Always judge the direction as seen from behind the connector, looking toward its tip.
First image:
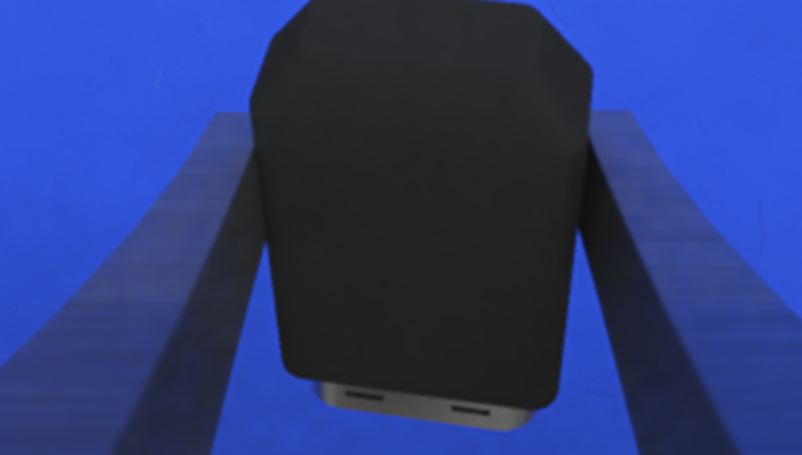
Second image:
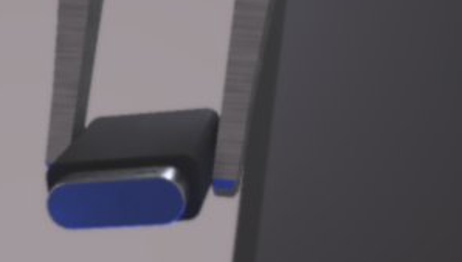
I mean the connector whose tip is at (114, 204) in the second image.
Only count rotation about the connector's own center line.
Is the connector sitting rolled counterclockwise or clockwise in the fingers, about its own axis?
clockwise

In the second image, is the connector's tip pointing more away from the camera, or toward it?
toward
